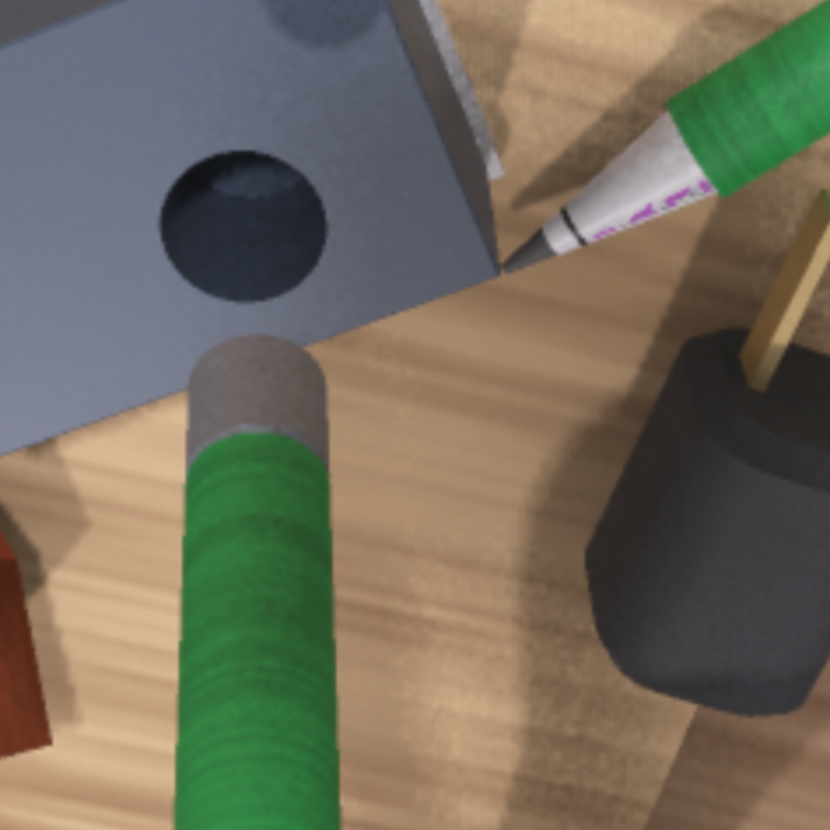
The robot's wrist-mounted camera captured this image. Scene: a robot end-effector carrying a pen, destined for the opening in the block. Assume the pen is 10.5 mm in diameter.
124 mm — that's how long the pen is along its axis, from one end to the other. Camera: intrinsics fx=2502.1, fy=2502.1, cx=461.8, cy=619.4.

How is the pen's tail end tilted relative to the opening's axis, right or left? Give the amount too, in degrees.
1° right

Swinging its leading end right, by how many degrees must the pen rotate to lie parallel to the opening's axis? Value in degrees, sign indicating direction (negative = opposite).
1

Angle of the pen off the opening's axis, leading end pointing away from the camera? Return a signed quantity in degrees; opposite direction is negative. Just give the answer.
-9

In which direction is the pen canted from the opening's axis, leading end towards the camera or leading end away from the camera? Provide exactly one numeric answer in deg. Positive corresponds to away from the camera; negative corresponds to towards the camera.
-9

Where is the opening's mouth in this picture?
(243, 228)

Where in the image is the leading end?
(257, 382)

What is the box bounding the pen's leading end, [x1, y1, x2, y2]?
[201, 337, 313, 425]

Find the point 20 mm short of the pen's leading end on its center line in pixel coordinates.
(257, 558)

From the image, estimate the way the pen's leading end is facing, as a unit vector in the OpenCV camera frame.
[-0.06, -0.69, 0.72]

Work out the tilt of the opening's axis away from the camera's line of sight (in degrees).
26

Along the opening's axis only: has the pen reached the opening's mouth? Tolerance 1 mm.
No

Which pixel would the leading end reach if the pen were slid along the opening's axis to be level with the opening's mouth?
(263, 228)

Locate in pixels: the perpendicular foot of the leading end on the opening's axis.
(235, 381)

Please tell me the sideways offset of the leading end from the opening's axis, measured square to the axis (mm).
1.7
